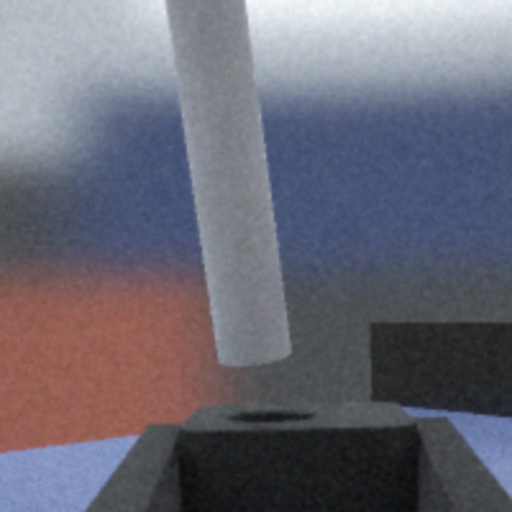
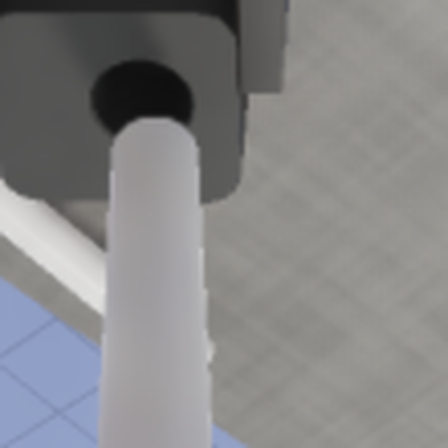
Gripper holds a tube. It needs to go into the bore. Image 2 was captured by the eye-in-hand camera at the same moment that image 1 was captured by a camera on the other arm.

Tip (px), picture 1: (255, 356)
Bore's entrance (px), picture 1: (272, 416)
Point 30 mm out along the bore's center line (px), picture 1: (267, 220)
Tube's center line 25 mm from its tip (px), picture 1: (232, 195)
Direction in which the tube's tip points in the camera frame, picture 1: [0.12, 0.97, 0.23]
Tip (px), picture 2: (154, 156)
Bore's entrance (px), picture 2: (142, 104)
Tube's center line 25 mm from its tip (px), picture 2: (154, 248)
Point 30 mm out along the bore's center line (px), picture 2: (117, 244)
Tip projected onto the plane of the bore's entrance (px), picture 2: (161, 116)
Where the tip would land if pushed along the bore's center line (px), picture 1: (256, 414)
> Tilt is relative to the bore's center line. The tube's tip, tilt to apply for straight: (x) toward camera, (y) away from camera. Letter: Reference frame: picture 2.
x
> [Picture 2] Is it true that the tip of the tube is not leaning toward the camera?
Yes
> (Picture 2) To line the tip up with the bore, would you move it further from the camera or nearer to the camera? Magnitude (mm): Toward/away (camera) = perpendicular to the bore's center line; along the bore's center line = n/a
1.4 mm nearer
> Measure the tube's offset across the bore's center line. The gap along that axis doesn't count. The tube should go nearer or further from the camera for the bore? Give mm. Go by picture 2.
Nearer, 1.4 mm.
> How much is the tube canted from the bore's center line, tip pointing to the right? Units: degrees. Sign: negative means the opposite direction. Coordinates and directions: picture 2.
-4
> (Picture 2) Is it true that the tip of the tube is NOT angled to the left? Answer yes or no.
no
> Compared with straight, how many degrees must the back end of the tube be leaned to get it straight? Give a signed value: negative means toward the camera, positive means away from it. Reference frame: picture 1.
+10°
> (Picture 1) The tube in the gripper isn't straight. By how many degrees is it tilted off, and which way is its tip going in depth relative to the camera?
10°, tip away from the camera
